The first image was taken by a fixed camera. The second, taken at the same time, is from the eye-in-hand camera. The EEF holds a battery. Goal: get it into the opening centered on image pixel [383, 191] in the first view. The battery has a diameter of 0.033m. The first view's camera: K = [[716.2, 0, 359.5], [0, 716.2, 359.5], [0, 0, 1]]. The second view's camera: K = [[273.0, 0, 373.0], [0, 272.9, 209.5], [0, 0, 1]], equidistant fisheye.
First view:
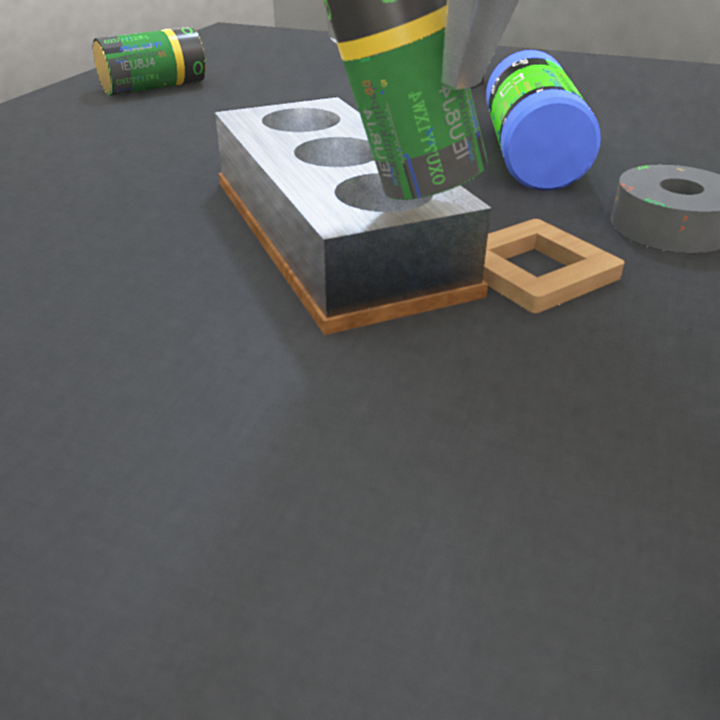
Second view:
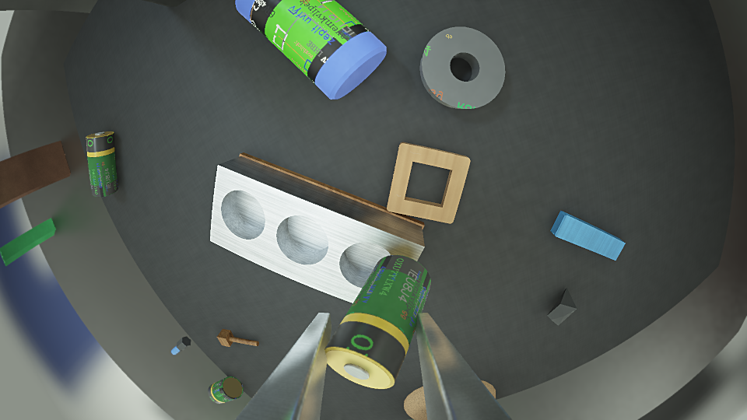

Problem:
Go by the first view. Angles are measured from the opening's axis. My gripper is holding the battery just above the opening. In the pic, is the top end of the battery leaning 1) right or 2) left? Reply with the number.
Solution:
2
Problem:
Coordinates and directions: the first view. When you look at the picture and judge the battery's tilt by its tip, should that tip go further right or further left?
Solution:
The tip should go further left.
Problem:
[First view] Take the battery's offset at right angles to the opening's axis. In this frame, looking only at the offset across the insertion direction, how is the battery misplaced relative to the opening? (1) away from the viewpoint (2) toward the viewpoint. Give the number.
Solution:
2
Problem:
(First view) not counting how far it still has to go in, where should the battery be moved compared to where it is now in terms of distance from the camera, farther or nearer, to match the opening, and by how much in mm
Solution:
farther, 14 mm
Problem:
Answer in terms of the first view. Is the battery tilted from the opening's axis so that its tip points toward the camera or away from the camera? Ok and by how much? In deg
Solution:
4° toward
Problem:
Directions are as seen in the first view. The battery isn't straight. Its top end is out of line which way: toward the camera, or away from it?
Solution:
away
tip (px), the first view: (435, 177)
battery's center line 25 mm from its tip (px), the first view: (413, 97)
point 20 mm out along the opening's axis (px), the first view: (385, 132)
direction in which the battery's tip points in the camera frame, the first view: [0.31, 0.82, 0.48]
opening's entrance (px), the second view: (366, 266)
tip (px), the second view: (402, 277)
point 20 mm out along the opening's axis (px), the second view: (362, 286)
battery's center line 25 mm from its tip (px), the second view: (387, 310)
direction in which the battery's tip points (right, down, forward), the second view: [0.38, -0.48, 0.79]
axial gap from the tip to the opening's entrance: 11 mm
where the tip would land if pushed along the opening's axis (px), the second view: (402, 267)
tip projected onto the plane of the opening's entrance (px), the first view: (433, 209)
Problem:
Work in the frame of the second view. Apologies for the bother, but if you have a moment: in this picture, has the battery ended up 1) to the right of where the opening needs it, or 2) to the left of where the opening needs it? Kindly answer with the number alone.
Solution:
1
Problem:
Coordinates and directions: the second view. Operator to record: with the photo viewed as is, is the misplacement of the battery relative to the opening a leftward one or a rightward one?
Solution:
Rightward
